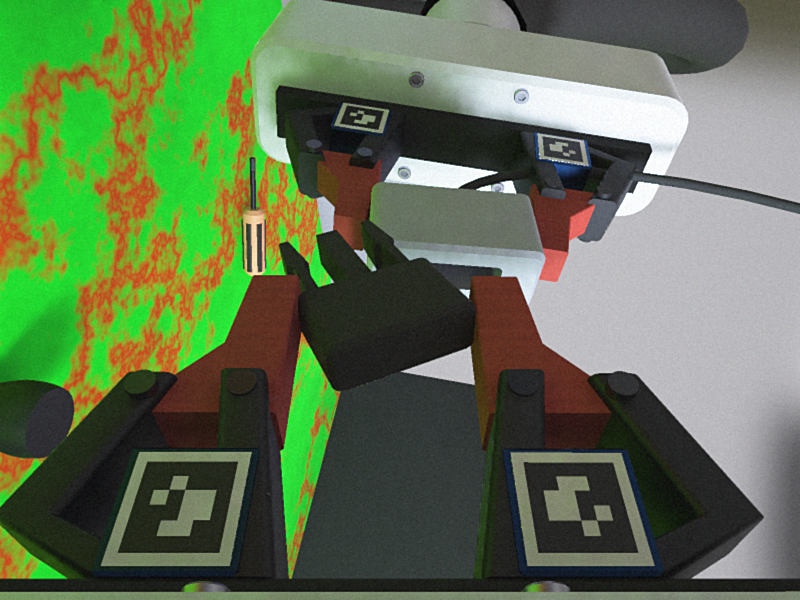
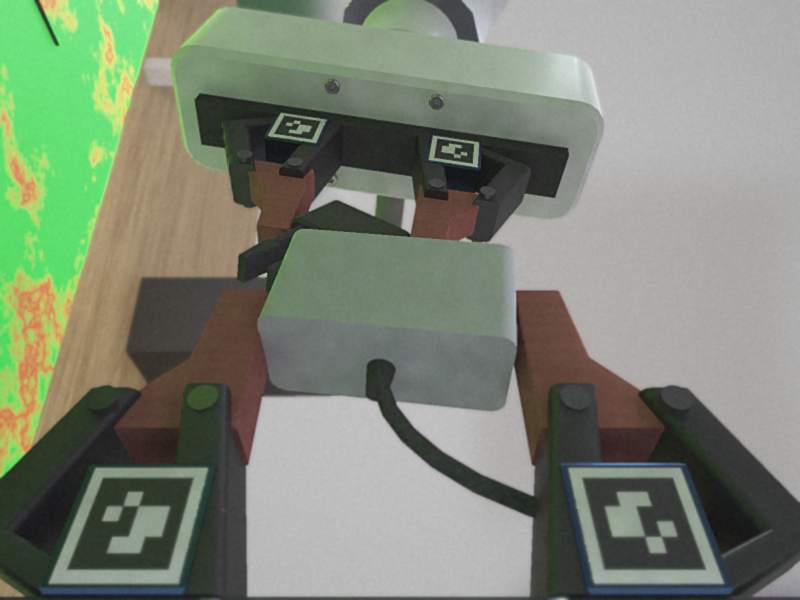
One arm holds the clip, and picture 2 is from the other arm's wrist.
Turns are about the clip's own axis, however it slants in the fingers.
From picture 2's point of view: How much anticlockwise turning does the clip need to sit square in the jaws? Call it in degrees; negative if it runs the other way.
+5.4
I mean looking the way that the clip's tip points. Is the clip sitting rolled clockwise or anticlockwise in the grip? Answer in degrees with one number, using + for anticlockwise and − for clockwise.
+5.4
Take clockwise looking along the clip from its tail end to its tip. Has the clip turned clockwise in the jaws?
no
